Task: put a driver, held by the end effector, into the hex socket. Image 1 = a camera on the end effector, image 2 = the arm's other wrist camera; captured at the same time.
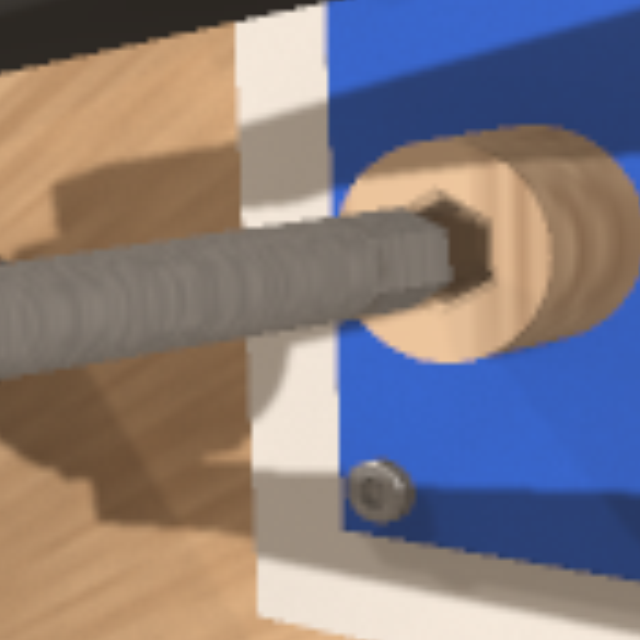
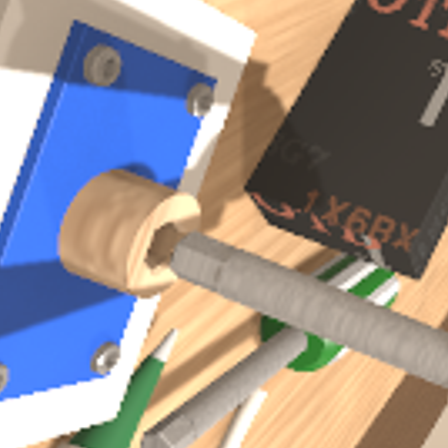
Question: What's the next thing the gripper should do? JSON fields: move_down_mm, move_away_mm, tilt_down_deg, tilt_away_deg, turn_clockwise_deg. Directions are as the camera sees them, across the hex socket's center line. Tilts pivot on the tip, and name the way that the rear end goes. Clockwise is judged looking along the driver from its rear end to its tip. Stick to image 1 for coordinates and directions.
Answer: {"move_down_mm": 0.0, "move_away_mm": -0.1, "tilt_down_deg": 2, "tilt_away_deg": -1, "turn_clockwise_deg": 6}

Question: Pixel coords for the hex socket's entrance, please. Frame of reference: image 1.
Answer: [436, 252]

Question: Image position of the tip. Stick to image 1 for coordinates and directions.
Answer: [410, 257]

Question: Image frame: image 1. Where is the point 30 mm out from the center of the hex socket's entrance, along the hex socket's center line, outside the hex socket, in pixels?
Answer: [199, 300]

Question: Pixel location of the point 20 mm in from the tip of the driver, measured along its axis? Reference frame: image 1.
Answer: [250, 282]

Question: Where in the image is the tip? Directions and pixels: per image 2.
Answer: [182, 252]

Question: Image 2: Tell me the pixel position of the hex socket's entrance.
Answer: [165, 246]

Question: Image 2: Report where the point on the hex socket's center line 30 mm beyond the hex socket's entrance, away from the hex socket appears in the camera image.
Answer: [316, 303]

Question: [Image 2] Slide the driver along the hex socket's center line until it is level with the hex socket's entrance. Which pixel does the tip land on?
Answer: [166, 246]

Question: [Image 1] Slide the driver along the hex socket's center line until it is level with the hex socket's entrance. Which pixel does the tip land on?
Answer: [435, 252]
